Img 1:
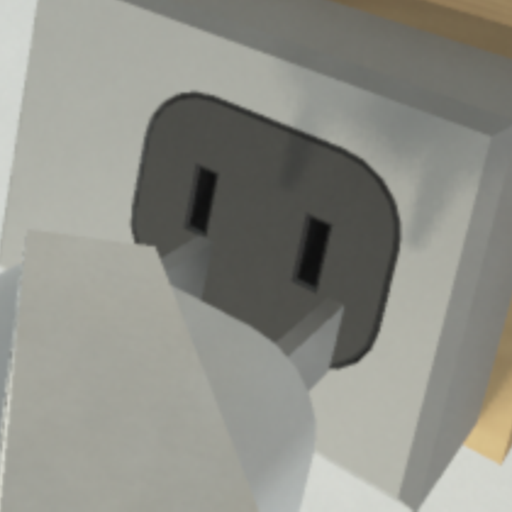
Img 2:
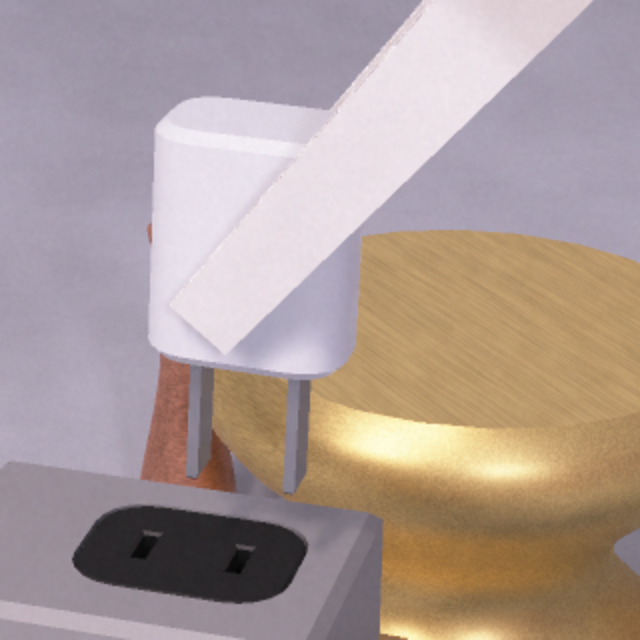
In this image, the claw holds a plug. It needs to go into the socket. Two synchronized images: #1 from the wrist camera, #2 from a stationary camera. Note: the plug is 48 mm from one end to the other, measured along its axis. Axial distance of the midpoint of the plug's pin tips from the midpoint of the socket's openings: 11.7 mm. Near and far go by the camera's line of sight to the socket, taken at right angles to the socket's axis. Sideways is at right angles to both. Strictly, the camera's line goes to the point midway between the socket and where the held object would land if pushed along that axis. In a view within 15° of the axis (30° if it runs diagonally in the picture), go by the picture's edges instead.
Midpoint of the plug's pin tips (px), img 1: (263, 299)
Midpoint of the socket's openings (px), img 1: (254, 226)
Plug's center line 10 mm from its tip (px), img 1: (209, 342)
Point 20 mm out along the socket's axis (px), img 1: (145, 297)
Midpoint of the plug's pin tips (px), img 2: (246, 477)
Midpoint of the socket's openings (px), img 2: (191, 551)
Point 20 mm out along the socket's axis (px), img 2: (192, 411)
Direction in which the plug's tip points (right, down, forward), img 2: [-0.03, 0.96, 0.29]
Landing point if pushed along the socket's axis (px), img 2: (244, 559)
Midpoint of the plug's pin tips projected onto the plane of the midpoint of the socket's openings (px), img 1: (319, 255)
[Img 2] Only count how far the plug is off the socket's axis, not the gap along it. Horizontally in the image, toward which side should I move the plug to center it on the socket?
The left.
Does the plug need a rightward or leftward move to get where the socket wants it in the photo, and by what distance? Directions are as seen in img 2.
Leftward, 7 mm
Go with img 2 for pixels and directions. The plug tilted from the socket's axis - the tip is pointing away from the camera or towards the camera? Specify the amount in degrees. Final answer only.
Towards, 1°
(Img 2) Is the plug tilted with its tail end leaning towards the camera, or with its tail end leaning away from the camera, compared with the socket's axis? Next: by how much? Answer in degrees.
Away, 1°
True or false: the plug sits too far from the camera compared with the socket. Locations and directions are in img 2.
False
